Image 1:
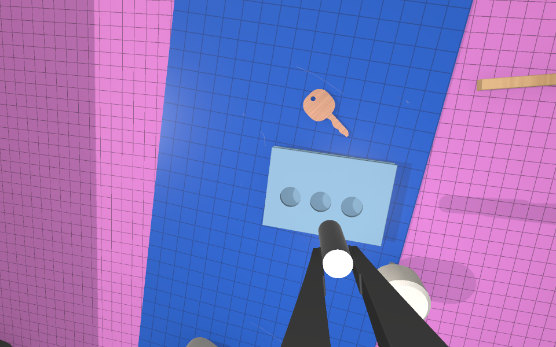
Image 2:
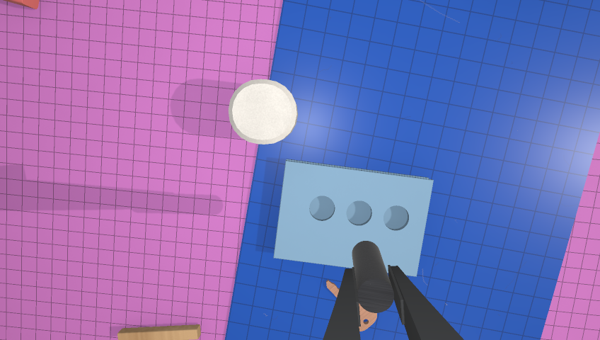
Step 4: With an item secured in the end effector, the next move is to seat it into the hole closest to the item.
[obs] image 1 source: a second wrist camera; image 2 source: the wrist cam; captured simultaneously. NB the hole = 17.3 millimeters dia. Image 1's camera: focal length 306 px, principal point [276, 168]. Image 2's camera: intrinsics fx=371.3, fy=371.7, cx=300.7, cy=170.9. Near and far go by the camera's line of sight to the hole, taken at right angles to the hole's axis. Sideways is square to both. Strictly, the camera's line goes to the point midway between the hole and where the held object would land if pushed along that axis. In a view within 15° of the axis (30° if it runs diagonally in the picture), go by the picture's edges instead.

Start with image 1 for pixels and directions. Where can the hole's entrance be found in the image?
[320, 201]

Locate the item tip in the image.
[329, 231]

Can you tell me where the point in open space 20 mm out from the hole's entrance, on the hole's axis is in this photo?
[320, 209]

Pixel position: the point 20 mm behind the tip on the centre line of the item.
[333, 244]

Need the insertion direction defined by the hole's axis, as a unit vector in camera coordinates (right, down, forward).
[0.16, -0.17, 0.97]

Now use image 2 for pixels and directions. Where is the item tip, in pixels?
[365, 254]

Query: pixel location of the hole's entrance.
[359, 213]

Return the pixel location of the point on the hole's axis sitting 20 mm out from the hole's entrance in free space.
[363, 220]

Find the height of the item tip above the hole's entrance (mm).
72 mm

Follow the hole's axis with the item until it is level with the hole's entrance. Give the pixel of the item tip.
[349, 217]

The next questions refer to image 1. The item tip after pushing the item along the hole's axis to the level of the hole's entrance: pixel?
[329, 198]

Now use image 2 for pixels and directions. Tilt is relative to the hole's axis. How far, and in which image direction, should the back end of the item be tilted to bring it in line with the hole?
4° to the right

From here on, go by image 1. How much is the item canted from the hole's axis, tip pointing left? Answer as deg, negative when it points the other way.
4

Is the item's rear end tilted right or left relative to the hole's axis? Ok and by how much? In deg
Right, 4°

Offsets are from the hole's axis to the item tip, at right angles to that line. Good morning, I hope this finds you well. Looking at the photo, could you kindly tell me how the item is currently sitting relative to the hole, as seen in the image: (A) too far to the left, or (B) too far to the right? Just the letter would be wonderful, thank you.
B

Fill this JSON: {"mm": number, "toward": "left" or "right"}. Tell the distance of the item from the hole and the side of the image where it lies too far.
{"mm": 7, "toward": "right"}
